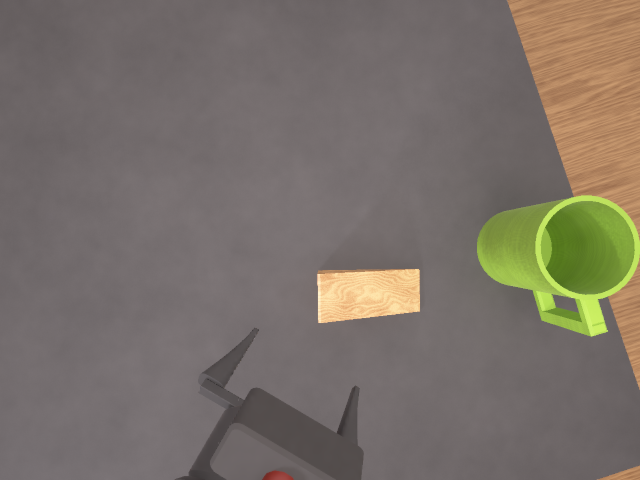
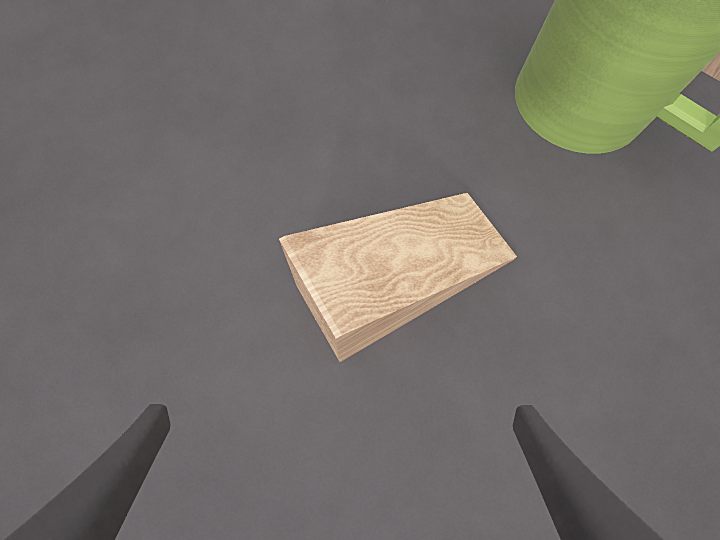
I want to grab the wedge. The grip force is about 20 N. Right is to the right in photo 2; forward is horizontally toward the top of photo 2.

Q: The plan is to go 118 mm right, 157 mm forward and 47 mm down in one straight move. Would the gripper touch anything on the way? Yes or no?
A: Yes
